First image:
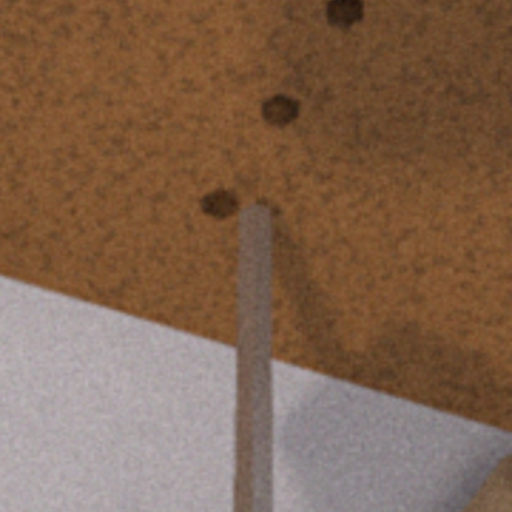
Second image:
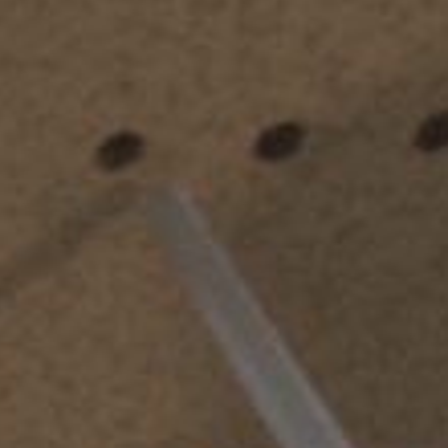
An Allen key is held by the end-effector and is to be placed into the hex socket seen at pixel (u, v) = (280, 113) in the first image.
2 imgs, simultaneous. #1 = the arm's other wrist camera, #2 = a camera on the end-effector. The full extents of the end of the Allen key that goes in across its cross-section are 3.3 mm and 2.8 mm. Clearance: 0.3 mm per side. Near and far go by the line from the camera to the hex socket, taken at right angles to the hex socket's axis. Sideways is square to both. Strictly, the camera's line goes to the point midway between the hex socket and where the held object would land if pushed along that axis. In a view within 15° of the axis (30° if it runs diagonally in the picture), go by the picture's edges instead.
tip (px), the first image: (255, 215)
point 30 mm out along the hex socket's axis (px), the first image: (318, 386)
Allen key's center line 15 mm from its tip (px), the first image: (254, 346)
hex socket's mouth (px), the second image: (279, 144)
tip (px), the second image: (159, 196)
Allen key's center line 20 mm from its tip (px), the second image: (252, 345)
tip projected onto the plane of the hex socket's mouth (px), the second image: (146, 174)
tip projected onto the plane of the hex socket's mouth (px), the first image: (252, 192)

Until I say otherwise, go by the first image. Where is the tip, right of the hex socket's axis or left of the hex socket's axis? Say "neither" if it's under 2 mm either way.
left

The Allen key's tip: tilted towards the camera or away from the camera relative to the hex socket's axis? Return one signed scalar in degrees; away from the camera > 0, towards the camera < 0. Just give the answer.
1

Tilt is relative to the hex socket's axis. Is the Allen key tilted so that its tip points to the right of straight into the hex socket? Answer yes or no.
yes

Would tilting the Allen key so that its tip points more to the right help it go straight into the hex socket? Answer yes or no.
no

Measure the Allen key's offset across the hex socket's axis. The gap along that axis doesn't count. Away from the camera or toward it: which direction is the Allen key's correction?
Toward the camera.

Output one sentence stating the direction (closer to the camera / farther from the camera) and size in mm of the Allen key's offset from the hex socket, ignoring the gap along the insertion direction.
The Allen key is 8.9 mm farther from the camera.

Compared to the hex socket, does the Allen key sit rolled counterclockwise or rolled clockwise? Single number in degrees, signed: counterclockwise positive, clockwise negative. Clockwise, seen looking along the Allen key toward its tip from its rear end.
-1
